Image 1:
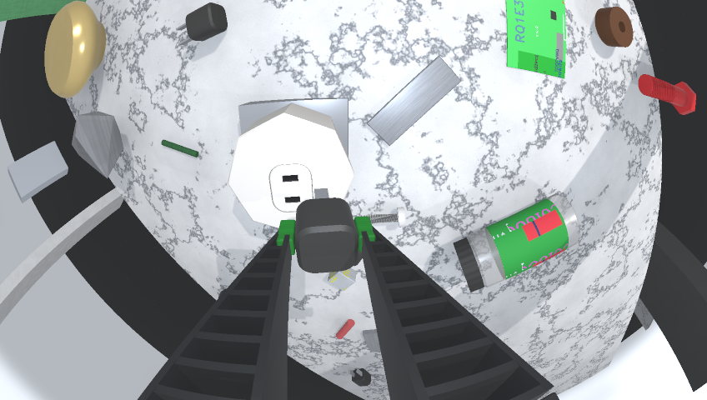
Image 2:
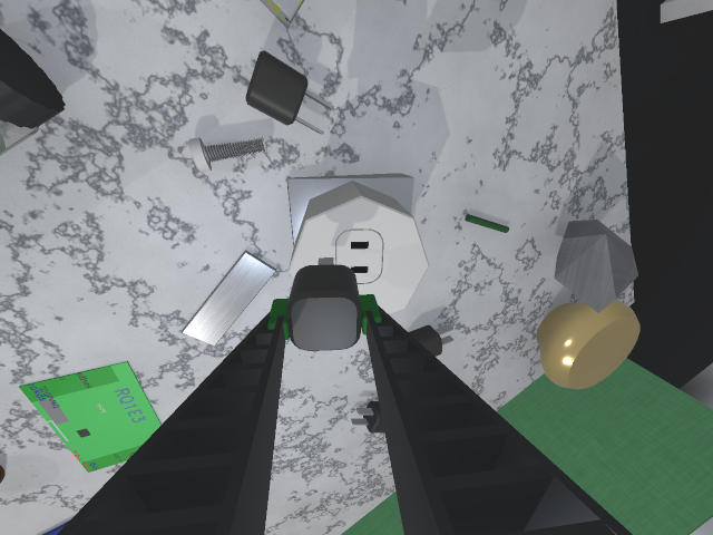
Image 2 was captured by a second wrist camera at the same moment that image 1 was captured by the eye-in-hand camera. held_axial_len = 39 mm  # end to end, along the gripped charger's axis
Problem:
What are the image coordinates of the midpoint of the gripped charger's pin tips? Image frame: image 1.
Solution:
[321, 201]

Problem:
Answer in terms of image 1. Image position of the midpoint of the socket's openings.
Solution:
[291, 189]

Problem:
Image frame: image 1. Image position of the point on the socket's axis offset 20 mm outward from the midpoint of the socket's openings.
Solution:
[288, 207]

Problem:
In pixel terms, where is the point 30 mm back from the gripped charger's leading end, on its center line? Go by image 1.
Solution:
[325, 238]

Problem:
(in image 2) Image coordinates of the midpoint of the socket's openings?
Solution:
[359, 257]

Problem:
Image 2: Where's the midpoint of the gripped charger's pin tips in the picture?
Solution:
[326, 272]

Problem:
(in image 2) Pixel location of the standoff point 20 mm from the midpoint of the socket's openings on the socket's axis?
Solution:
[364, 276]

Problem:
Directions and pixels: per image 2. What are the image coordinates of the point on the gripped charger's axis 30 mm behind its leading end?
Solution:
[325, 309]

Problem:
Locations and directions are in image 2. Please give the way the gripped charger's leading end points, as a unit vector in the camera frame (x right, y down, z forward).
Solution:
[-0.08, -0.43, 0.90]

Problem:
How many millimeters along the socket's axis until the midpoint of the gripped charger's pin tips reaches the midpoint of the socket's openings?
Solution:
15.4 mm

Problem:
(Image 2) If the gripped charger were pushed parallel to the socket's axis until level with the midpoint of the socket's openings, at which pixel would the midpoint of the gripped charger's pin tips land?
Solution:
[326, 258]

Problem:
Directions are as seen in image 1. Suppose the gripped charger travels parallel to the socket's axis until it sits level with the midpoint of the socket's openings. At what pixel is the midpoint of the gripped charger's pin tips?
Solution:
[320, 187]

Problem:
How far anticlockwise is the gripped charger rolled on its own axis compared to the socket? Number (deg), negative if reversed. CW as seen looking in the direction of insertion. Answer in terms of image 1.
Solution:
-1

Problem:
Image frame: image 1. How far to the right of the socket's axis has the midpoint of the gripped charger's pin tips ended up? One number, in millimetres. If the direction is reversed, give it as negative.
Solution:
15.7

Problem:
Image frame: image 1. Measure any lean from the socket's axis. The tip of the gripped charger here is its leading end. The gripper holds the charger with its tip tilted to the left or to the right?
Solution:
The tip is tilted to the left.

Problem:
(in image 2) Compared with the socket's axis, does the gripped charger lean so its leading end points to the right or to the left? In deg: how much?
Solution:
right, 1 deg
